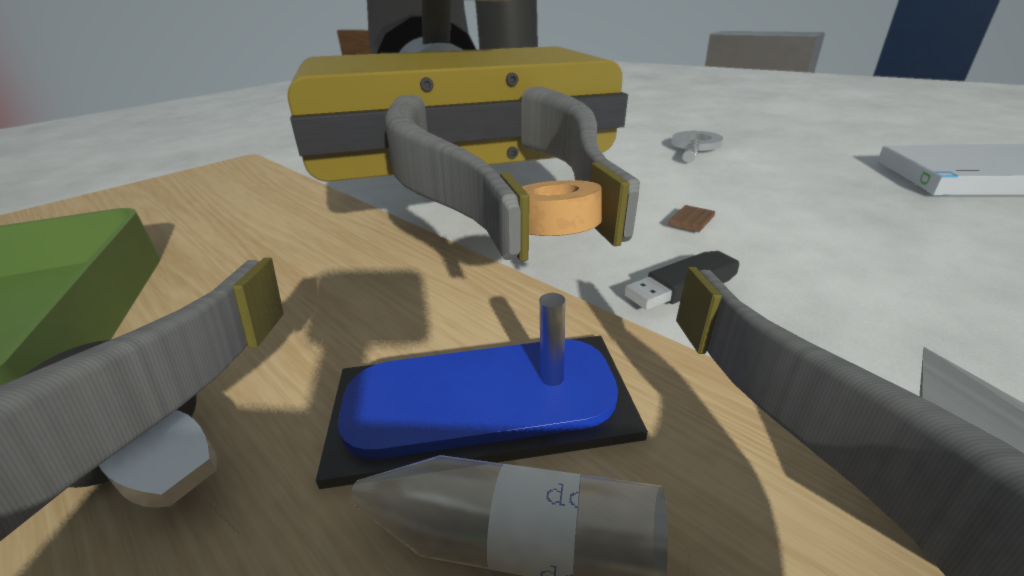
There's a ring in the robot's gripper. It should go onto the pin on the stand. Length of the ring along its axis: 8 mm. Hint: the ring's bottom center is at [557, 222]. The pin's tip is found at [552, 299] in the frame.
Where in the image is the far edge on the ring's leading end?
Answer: [557, 211]
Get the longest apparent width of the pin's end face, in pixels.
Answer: 26 px
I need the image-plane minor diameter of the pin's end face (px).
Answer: 15 px
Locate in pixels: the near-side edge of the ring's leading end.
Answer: [557, 236]
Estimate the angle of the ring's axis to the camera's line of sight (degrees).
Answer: 74°
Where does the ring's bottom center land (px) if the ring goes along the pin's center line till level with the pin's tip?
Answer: [557, 282]
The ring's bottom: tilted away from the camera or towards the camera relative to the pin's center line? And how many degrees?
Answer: Towards, 9°
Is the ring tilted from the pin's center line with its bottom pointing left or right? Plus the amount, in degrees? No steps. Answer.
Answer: Right, 3°
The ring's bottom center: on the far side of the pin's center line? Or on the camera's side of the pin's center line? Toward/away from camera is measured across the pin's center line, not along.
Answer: Far side
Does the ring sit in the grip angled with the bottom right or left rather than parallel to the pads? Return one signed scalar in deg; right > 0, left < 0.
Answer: 2
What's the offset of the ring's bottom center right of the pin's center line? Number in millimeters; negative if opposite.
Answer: 1.3
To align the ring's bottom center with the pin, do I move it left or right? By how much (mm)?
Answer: Left, 1.3 mm
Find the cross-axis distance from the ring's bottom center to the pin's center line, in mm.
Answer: 8.5 mm
